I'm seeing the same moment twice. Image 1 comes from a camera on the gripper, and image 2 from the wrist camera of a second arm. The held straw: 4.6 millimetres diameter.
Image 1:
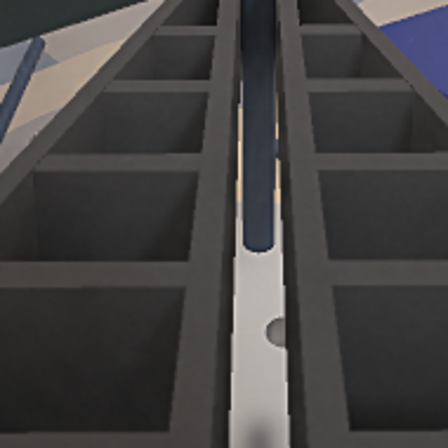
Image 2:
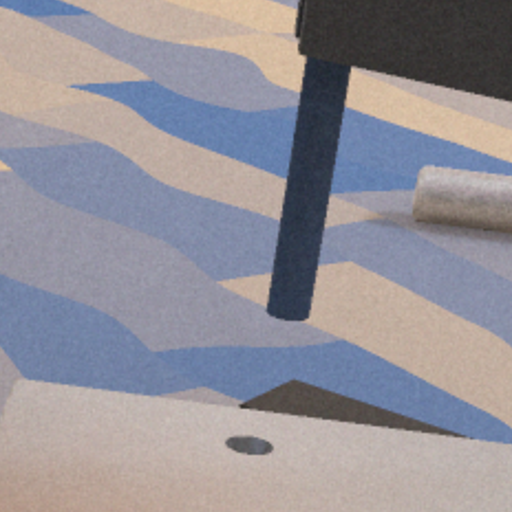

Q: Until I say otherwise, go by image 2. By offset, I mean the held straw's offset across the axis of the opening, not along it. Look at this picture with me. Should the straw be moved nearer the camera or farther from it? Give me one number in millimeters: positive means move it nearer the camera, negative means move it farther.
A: -3.5 mm

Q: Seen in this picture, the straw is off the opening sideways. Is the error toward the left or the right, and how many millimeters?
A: Toward the right, 1.8 mm

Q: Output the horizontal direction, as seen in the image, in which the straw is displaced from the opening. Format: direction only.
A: right
